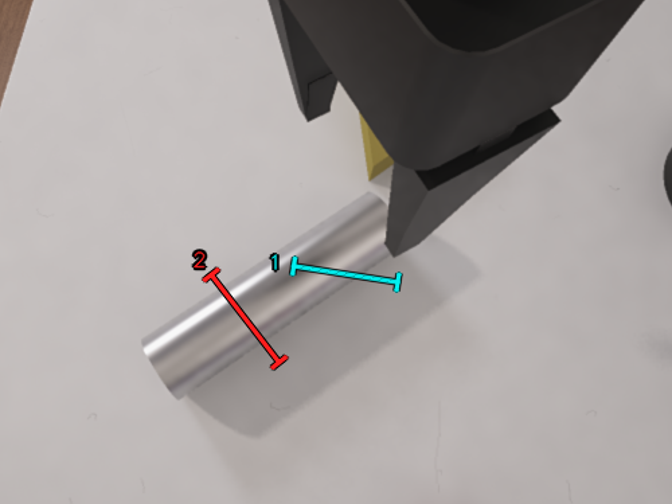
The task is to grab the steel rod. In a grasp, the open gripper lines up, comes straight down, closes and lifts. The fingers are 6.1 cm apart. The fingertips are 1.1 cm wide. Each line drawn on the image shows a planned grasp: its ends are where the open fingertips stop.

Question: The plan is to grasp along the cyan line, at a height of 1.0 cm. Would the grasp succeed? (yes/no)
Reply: no
